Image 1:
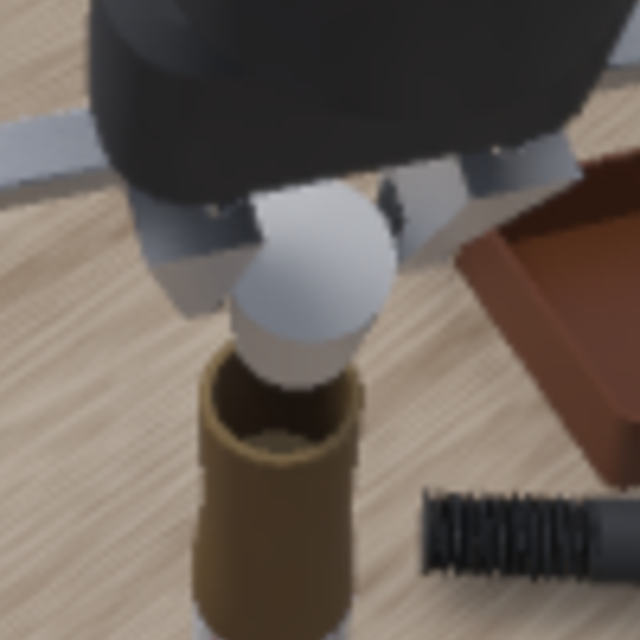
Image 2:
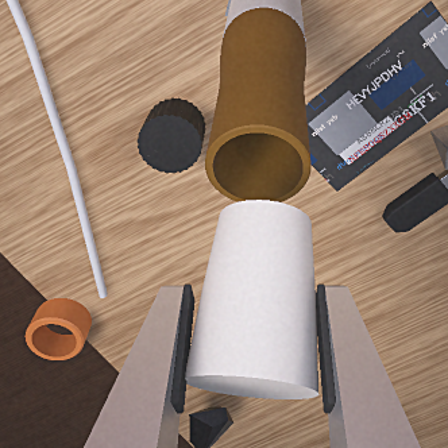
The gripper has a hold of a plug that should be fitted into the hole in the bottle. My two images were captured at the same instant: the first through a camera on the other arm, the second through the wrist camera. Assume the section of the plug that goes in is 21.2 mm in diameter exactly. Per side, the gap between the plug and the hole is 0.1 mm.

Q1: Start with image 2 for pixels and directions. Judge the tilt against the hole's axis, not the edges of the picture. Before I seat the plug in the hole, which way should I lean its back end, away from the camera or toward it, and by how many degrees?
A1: Toward the camera, by 17 degrees.
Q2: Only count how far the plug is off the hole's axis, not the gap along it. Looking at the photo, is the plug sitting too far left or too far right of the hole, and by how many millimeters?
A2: Too far right, 2.0 mm
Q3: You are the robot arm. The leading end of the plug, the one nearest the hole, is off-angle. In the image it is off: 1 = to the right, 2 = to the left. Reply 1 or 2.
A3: 1
